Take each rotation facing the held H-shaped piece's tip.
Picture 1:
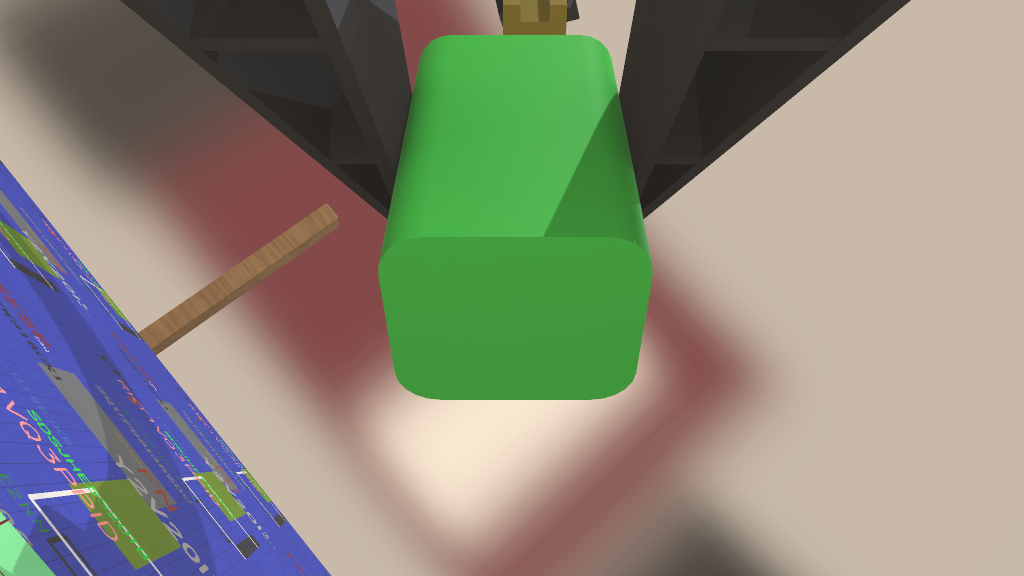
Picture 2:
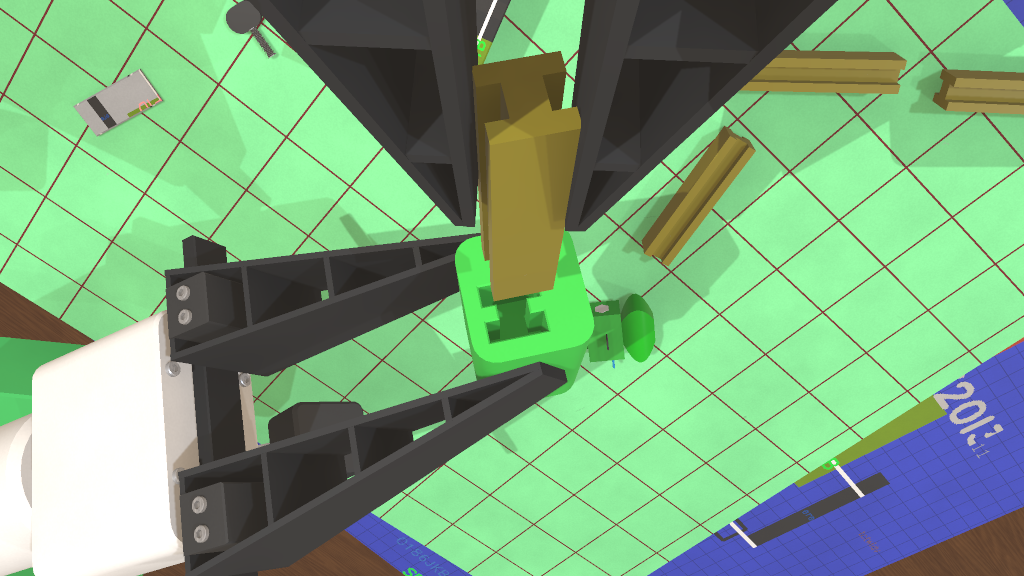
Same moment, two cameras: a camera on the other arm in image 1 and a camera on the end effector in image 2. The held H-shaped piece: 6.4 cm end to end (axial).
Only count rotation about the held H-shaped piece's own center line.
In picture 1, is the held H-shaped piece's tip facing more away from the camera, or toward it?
Toward
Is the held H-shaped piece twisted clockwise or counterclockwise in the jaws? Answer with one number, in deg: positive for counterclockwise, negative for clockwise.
-14.9
